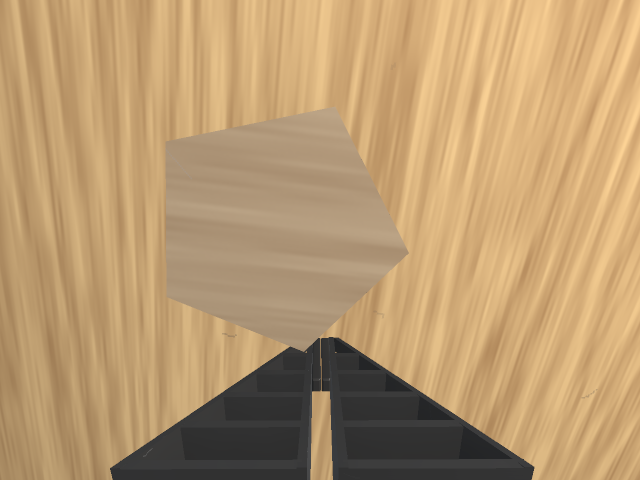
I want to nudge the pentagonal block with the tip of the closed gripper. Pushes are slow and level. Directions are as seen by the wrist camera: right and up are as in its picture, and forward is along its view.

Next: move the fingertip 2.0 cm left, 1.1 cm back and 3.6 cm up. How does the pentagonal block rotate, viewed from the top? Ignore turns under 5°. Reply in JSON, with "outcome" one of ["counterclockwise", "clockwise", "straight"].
{"outcome": "clockwise"}

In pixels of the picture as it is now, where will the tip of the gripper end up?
(252, 232)
